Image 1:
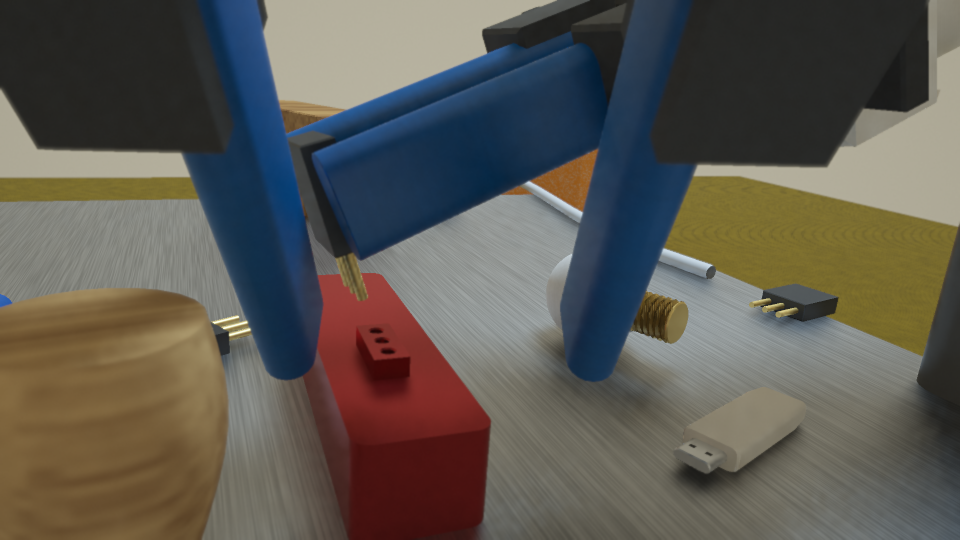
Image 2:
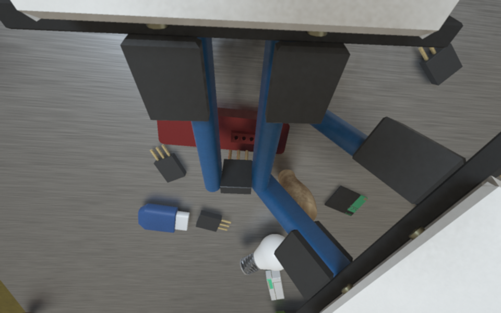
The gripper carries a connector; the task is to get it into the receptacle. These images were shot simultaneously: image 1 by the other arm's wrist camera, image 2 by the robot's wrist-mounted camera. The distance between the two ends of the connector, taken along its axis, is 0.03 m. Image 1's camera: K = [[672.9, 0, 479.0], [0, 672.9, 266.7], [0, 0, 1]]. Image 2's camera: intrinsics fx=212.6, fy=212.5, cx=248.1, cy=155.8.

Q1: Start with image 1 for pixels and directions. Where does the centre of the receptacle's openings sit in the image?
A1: x=382, y=340

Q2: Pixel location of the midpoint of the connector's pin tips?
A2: x=355, y=291

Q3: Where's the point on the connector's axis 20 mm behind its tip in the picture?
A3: x=324, y=192

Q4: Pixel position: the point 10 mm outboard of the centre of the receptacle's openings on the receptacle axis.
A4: x=383, y=291

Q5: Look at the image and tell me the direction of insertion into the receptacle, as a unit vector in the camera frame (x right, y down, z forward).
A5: [-0.06, 0.96, 0.28]

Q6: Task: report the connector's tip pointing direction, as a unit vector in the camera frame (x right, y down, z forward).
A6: [0.22, 0.91, 0.36]

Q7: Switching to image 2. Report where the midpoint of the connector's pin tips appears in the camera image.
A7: x=238, y=151

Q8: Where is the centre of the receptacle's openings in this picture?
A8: x=243, y=138

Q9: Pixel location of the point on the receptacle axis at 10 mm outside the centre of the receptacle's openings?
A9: x=244, y=145

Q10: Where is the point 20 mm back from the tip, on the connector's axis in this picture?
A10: x=236, y=175

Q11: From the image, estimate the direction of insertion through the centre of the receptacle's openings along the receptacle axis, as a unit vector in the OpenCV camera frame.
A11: [-0.04, -0.48, 0.88]

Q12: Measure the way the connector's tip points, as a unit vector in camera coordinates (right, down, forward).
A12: [0.02, -0.71, 0.70]

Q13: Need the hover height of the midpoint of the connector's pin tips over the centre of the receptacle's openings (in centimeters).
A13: 0.93

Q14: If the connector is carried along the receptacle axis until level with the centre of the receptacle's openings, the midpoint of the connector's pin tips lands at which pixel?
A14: x=238, y=144

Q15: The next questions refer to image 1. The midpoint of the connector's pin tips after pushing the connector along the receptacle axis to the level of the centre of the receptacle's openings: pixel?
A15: x=355, y=336

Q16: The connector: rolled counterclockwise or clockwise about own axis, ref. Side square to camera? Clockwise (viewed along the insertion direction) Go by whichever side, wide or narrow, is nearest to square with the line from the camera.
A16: counterclockwise

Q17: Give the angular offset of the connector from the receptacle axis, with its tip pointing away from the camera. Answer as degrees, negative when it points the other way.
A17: +2

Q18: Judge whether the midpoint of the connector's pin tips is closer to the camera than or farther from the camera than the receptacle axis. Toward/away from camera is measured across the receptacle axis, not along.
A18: farther

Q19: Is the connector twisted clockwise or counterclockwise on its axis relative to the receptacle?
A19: counterclockwise

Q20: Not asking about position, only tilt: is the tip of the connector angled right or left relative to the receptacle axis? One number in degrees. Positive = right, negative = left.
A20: +17

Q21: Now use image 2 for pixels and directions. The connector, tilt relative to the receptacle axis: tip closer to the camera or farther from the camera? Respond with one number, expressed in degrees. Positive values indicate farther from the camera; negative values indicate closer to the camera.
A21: -17

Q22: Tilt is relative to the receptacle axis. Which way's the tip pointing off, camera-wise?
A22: Toward the camera.
